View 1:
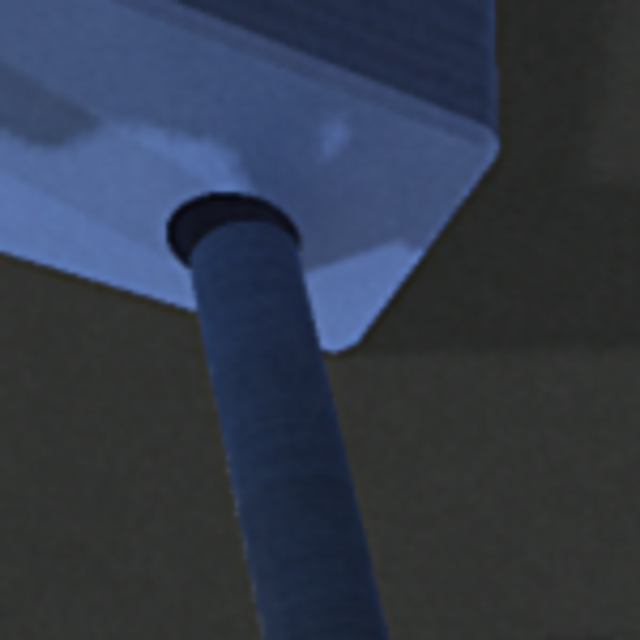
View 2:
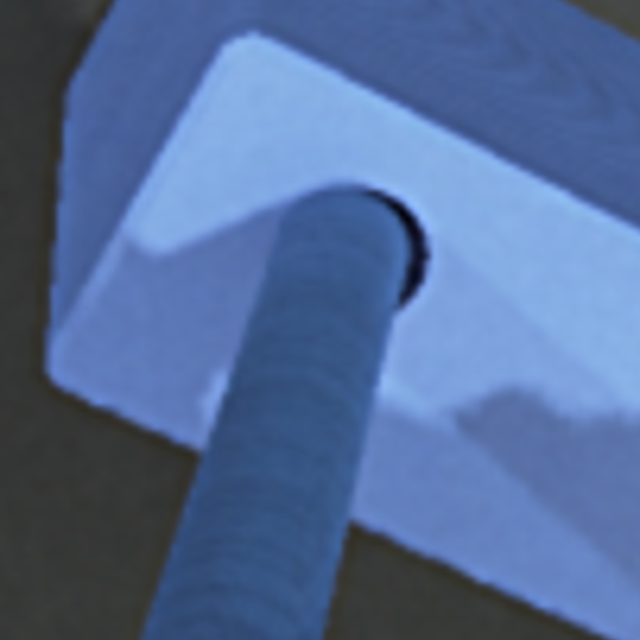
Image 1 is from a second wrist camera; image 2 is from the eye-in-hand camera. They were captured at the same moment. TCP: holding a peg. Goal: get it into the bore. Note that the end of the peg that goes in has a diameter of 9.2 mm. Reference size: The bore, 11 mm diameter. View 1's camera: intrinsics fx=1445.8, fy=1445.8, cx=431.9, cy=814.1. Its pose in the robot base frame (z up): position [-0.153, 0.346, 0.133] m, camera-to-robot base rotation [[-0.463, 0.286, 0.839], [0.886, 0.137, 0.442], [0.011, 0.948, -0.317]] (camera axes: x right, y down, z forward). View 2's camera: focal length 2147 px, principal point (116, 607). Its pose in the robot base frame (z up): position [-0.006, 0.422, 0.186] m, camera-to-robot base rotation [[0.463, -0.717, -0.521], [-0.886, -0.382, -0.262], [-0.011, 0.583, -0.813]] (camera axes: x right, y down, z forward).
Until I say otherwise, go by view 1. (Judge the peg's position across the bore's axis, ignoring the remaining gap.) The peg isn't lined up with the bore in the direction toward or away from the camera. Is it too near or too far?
Too far
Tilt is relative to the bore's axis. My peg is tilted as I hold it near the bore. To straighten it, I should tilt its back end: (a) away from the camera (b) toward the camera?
a
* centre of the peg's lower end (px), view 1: (244, 263)
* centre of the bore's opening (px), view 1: (233, 240)
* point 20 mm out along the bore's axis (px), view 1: (225, 451)
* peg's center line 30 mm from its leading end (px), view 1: (311, 572)
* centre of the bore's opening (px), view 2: (350, 260)
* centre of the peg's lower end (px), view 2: (341, 248)
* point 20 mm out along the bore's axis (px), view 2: (375, 405)
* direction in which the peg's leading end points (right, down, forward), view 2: [0.21, -0.61, 0.77]
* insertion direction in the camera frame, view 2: [0.01, -0.58, 0.81]
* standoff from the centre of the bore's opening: 1 mm
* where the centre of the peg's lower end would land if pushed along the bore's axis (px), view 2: (340, 240)
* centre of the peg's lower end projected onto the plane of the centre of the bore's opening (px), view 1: (244, 252)
